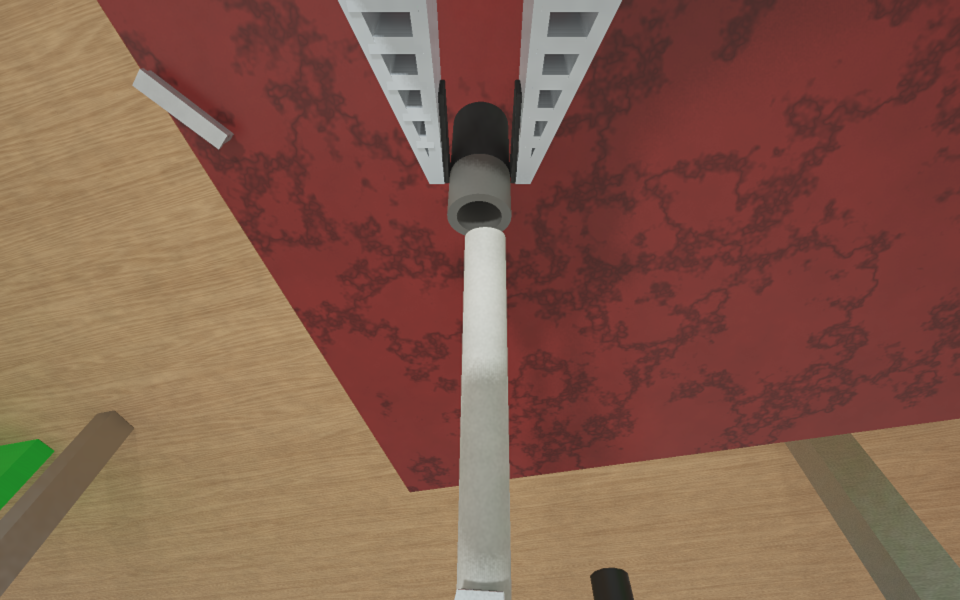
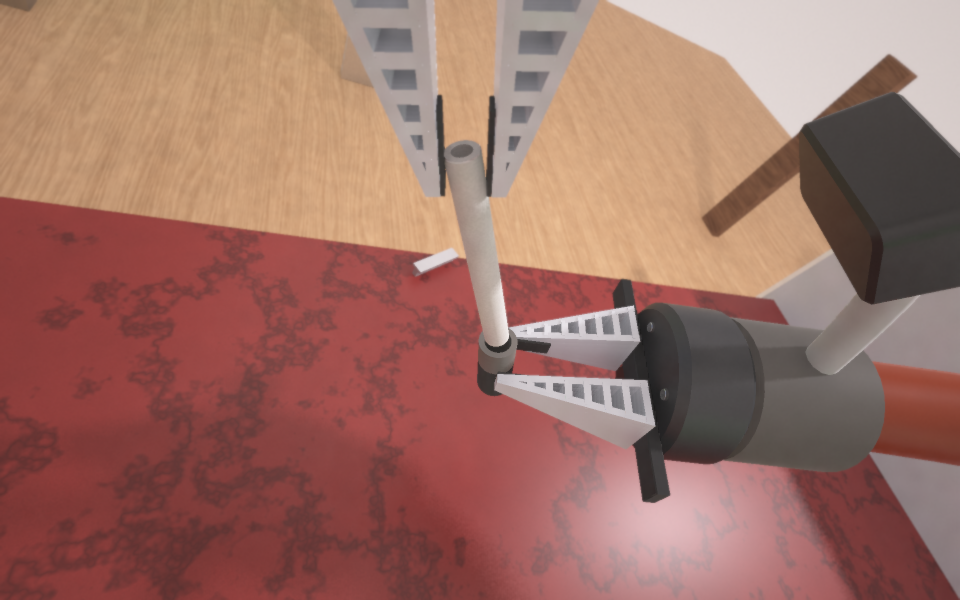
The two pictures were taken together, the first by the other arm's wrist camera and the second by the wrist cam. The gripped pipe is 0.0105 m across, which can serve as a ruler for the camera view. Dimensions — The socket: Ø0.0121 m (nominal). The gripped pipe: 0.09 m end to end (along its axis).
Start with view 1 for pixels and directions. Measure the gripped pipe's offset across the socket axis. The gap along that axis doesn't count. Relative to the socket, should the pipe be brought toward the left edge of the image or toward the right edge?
It should be brought toward the left edge.
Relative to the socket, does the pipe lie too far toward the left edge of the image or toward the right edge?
It lies too far toward the right edge.
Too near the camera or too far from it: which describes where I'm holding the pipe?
Too far from it.
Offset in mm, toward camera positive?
-0.9 mm
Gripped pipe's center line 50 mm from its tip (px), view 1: (484, 437)
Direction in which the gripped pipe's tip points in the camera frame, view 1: [0.01, -0.92, 0.39]
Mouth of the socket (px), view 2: (498, 340)
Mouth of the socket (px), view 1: (479, 217)
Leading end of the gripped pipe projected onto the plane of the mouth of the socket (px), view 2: (495, 343)
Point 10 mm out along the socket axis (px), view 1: (478, 246)
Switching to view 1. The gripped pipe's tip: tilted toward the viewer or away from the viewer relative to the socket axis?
Toward
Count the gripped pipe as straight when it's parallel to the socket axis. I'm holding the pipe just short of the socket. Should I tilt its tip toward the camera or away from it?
Away from the camera.
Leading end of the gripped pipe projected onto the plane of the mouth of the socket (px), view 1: (485, 219)
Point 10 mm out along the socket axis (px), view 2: (499, 328)
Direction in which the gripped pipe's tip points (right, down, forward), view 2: [0.13, 0.61, 0.78]
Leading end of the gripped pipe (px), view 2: (496, 335)
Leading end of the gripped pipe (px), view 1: (485, 238)
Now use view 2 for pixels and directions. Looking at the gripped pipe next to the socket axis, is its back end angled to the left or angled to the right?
Left
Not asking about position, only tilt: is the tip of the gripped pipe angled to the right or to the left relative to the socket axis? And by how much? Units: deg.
Right, 9°
